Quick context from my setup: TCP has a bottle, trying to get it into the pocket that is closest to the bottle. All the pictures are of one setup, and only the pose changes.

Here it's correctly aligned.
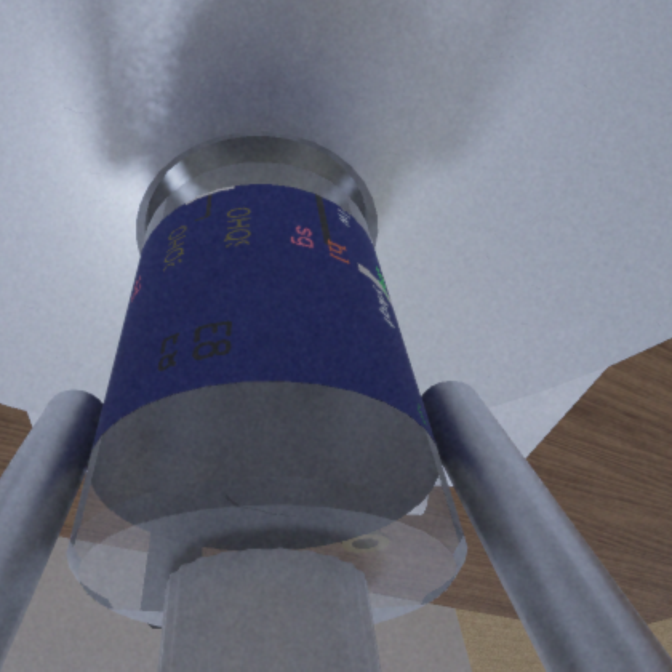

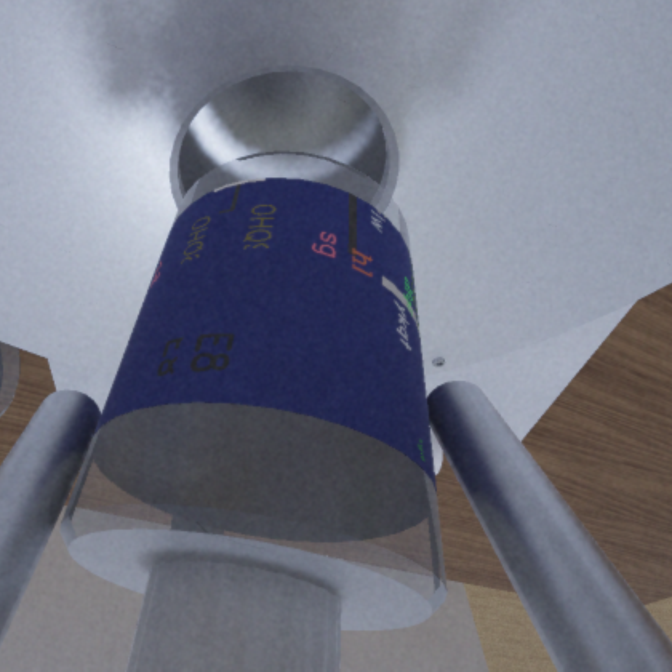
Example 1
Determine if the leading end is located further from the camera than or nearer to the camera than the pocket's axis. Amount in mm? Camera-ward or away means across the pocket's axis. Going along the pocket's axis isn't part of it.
4 mm further
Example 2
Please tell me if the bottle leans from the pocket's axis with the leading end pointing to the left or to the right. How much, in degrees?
9 deg right
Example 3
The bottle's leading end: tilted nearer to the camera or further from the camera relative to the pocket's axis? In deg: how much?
5 deg nearer

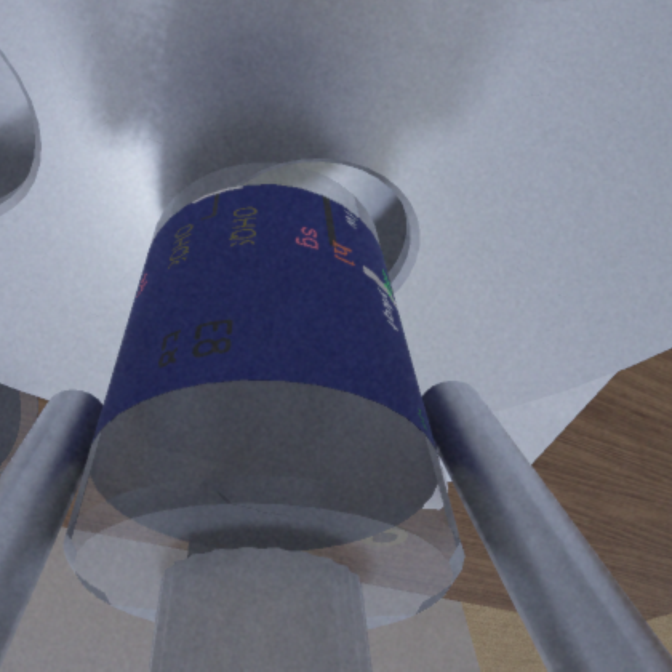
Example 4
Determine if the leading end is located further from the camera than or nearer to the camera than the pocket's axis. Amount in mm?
12 mm nearer
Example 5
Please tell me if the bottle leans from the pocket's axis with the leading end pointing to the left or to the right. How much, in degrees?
2 deg right
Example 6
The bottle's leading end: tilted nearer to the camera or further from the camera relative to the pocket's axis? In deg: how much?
0 deg

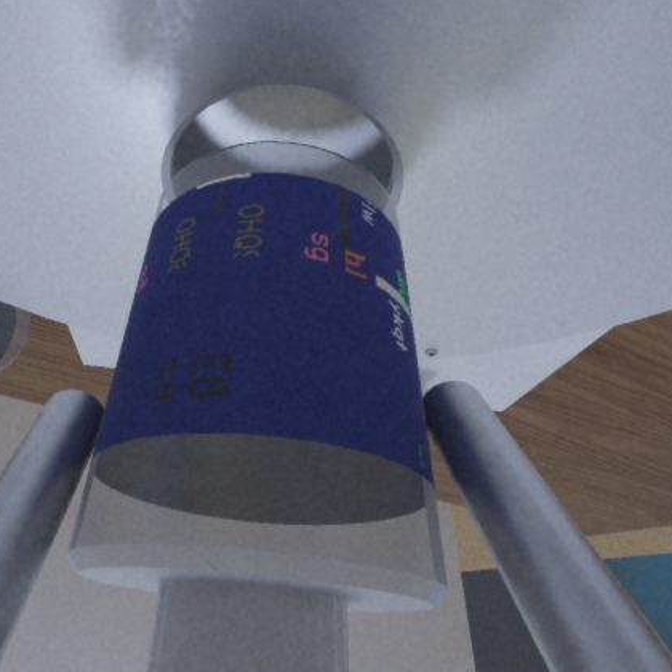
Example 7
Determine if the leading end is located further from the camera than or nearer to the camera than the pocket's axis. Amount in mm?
3 mm nearer
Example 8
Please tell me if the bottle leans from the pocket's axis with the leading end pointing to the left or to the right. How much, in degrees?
0 deg
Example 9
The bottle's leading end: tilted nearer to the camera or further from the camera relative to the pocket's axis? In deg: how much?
1 deg nearer

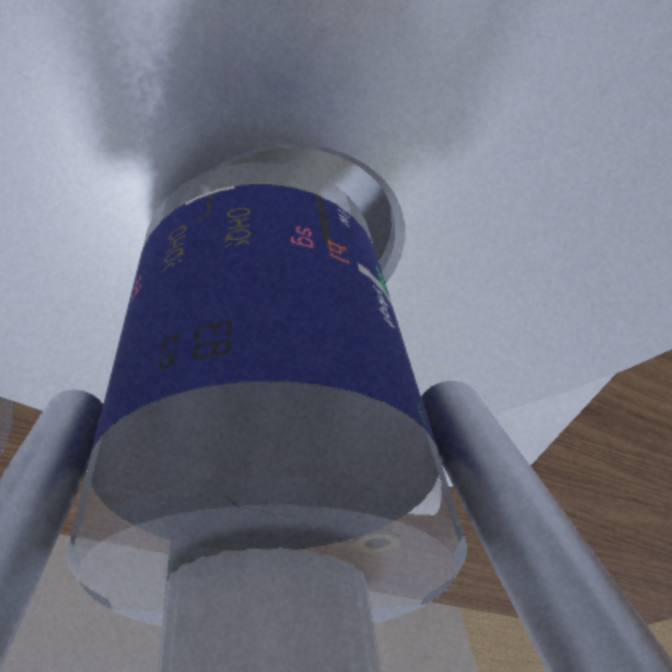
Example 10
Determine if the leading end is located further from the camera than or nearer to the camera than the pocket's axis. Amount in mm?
4 mm nearer
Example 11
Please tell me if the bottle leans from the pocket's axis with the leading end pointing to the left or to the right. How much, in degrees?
0 deg
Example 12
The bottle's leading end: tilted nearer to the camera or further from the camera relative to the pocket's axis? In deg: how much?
0 deg

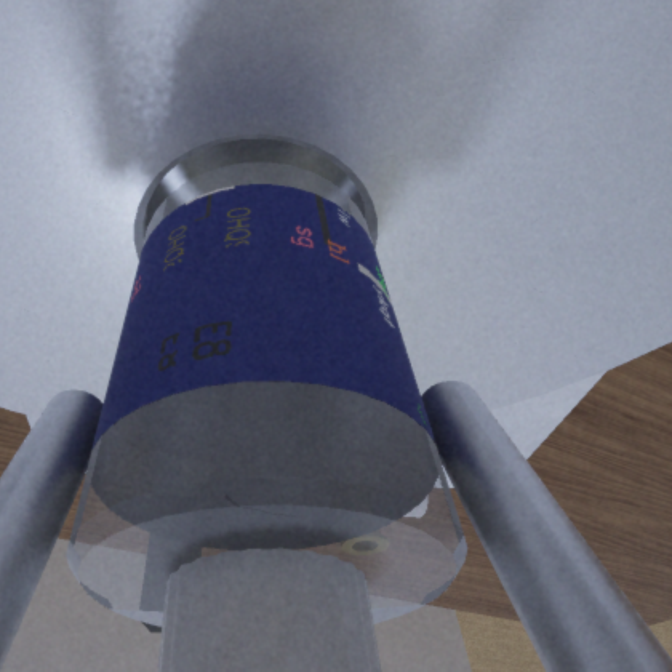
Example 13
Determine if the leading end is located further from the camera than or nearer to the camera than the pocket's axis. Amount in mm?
0 mm
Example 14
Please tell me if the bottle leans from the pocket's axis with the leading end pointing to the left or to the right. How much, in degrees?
0 deg
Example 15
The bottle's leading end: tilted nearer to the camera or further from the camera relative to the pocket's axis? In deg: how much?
0 deg
